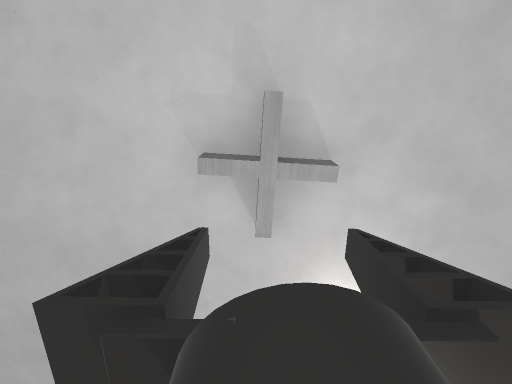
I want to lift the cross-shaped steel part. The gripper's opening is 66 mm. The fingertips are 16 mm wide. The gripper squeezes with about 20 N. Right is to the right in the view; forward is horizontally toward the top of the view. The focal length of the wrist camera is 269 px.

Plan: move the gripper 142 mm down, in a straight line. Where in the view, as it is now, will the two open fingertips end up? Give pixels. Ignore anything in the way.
(234, 173) and (301, 174)

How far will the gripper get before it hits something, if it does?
About 124 mm

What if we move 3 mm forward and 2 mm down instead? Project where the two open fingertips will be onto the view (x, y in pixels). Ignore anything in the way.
(209, 235) and (345, 236)

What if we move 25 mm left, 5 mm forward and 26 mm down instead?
(172, 212) and (288, 213)
